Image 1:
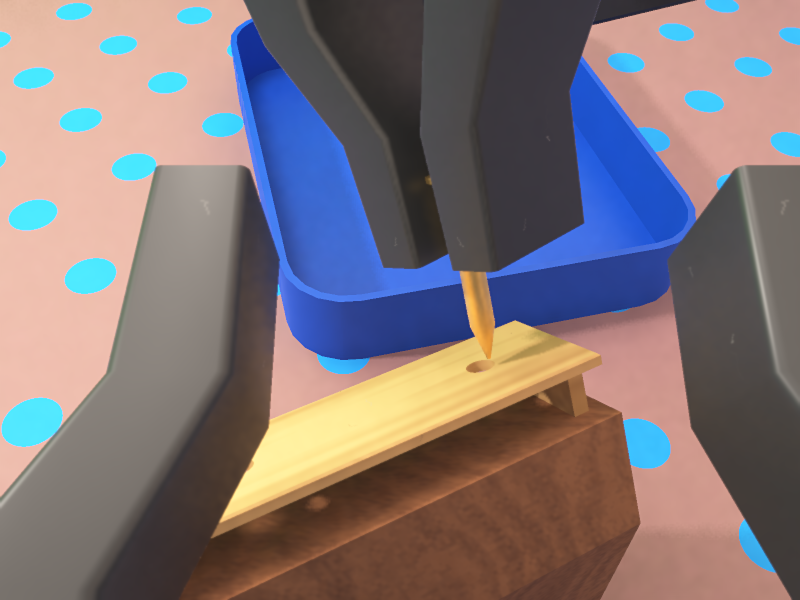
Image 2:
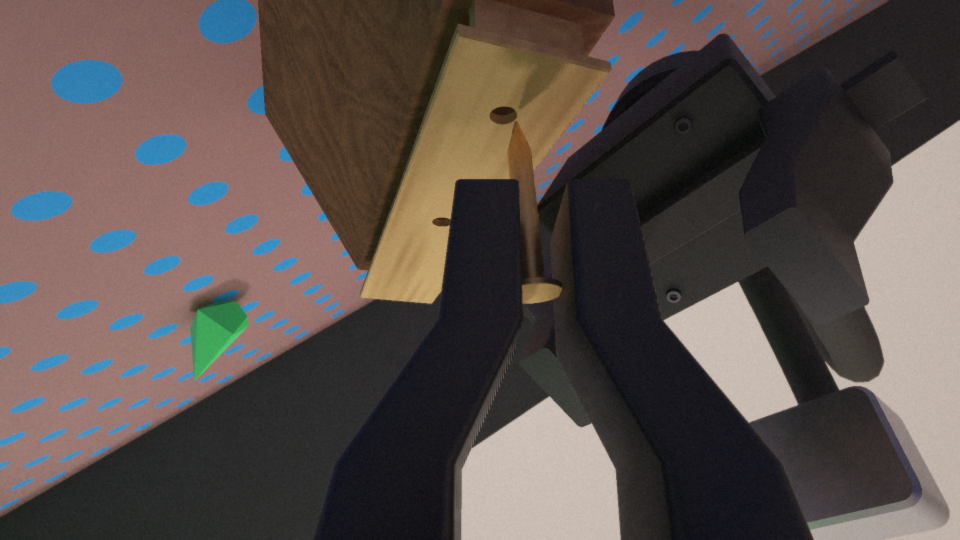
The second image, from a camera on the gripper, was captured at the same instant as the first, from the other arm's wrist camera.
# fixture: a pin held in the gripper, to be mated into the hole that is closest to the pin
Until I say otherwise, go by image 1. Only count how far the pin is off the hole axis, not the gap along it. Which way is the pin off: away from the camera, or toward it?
toward

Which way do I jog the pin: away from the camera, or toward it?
away

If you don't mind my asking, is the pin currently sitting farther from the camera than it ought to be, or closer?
closer

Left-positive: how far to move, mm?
1.8 mm

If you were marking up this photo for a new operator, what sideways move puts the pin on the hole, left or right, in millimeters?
Left, 1.8 mm

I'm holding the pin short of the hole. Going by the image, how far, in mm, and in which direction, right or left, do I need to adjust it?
1.8 mm, left

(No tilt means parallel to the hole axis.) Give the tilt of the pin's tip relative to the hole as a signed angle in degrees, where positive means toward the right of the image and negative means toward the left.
-1.7°

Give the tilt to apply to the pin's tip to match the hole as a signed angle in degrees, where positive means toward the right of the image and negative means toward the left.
+1.7°
